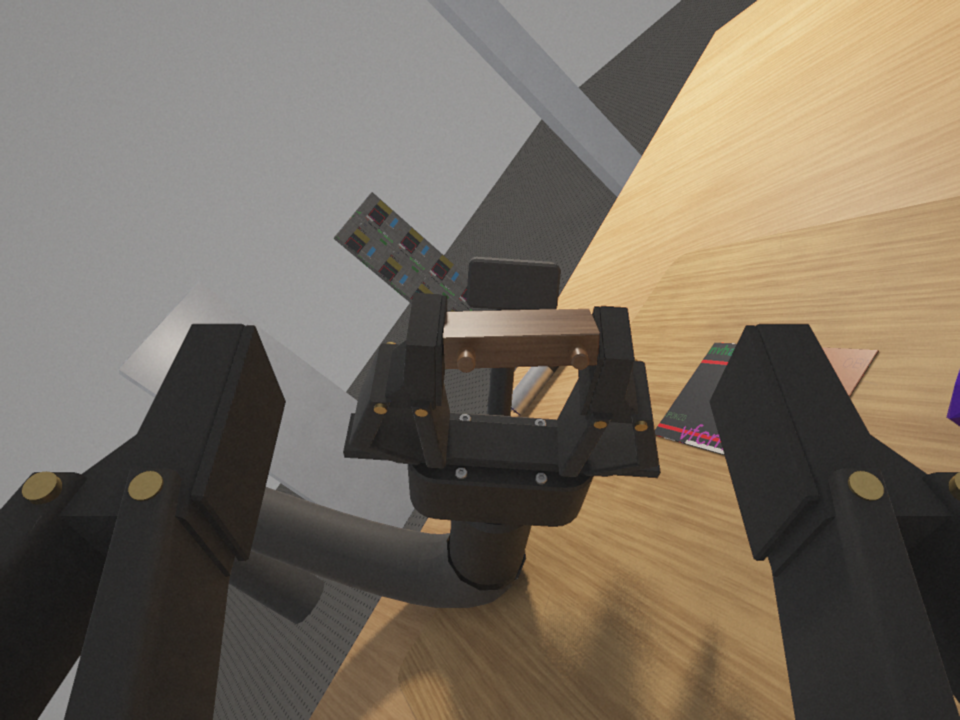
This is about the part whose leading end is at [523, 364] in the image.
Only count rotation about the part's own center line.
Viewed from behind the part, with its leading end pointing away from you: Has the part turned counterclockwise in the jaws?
No
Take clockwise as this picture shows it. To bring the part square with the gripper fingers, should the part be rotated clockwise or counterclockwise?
Clockwise
